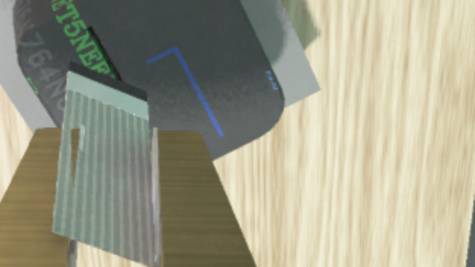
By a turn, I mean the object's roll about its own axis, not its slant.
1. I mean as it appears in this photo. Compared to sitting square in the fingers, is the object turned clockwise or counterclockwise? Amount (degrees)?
clockwise, 23 deg
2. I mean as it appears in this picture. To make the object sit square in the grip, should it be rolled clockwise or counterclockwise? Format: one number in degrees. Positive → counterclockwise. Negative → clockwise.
23
